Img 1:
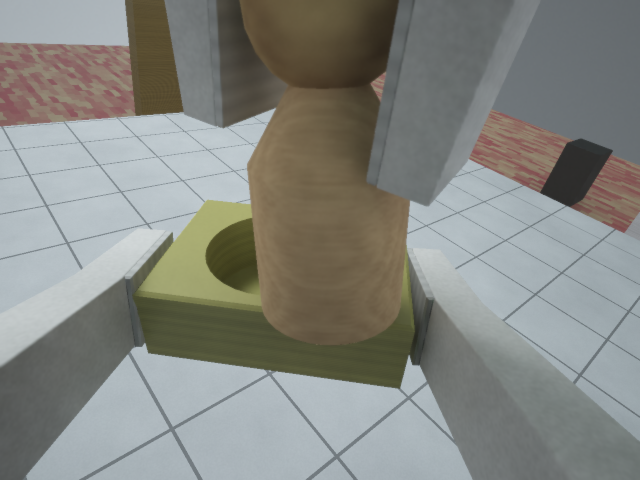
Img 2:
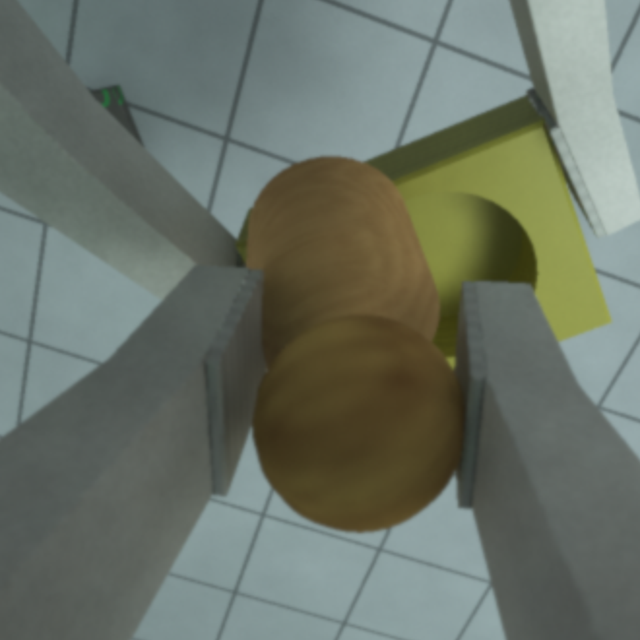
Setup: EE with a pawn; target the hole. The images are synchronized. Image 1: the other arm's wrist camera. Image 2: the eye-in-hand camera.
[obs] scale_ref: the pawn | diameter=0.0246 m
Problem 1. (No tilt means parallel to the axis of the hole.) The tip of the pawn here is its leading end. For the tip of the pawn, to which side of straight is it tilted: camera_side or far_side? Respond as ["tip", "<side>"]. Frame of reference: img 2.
["tip", "camera_side"]
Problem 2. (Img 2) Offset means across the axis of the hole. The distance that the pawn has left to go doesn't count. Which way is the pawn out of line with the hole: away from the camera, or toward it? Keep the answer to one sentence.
It is out of line toward the camera.
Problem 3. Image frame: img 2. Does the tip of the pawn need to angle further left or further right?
Further right
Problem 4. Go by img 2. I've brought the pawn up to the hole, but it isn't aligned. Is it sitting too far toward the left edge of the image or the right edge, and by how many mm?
The left edge, 17.8 mm
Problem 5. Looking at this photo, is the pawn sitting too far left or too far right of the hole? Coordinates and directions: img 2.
It's sitting too far left.
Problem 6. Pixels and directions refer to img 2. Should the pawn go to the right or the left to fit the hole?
It should go to the right.
